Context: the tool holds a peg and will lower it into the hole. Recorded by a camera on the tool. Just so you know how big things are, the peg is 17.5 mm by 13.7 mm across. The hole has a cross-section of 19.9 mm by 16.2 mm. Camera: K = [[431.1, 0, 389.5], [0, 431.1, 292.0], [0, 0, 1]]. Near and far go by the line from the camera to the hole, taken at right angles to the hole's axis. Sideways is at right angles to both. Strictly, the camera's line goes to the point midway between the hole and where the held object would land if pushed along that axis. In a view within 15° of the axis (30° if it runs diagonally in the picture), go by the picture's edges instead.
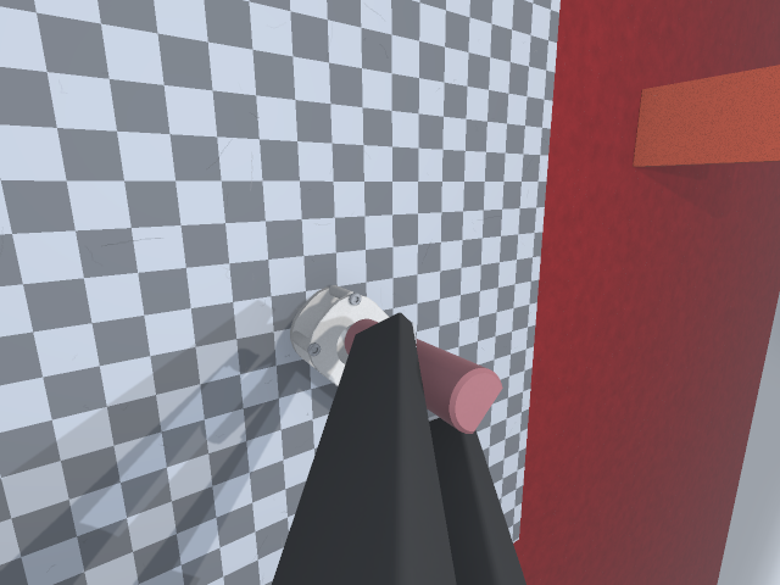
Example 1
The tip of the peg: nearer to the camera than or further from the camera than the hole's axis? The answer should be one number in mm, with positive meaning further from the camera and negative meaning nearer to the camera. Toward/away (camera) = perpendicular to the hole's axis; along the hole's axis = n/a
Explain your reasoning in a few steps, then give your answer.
Tip at (363, 339), hole at (357, 344)
Gap along the axis ≈ 13.3 mm
Pushed straight in, it lands at (347, 331)
Its miss has a component of 14.9 px nearer to the camera
Scale that way ≈ 1.92 px/mm
Offset = 14.9 / 1.92 = 7.8 mm
=> -7.8
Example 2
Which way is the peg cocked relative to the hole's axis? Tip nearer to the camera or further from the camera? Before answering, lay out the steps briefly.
Tip at (363, 339)
50 mm back along its center line: (433, 377)
If it were straight, that would be at (449, 385)
The difference has a component of 16.1 px nearer to the camera
At about 2.28 px/mm, that's 16.1 / 2.28 = 7.1 mm
Its back end leans asin(7.1 / 50) = 8° that way, so its tip points further from the camera
=> further
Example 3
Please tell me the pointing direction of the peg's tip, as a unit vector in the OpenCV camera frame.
[-0.47, -0.13, 0.87]
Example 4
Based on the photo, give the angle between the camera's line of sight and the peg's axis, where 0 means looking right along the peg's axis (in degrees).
28
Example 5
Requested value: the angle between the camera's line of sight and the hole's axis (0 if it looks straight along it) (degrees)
36
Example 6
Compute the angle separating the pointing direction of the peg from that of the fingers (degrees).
43
